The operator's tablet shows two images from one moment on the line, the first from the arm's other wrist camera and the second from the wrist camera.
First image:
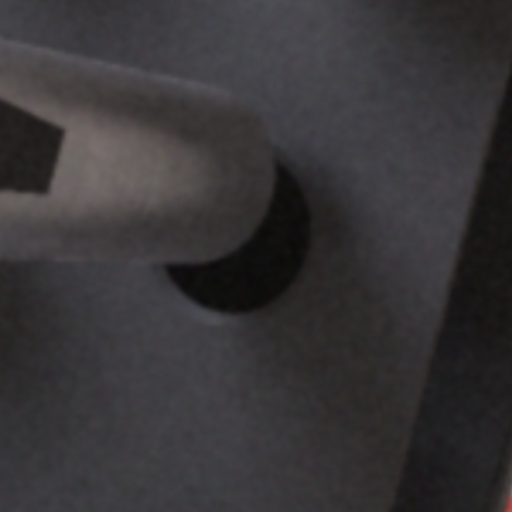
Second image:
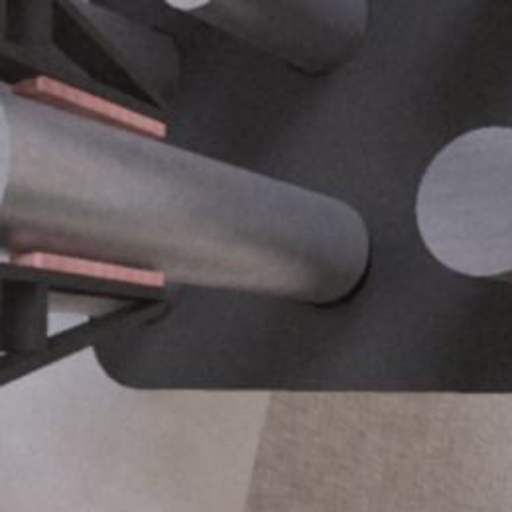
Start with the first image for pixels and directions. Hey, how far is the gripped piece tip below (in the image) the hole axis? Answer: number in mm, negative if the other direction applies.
-5.5
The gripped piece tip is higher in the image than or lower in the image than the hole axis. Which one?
higher
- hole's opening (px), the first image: [228, 230]
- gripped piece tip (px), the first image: [193, 174]
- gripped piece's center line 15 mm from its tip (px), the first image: [115, 165]
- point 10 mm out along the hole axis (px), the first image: [184, 228]
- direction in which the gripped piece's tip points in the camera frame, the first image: [0.58, -0.03, 0.82]
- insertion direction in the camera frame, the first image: [0.56, -0.03, 0.83]
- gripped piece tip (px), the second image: [322, 250]
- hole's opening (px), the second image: [326, 260]
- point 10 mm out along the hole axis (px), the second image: [296, 255]
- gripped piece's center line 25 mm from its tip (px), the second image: [236, 230]
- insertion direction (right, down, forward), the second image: [0.62, 0.03, 0.78]
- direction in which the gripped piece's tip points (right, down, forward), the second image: [0.62, 0.05, 0.78]
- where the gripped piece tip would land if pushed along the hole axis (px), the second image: [351, 256]
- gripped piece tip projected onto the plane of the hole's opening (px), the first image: [238, 180]
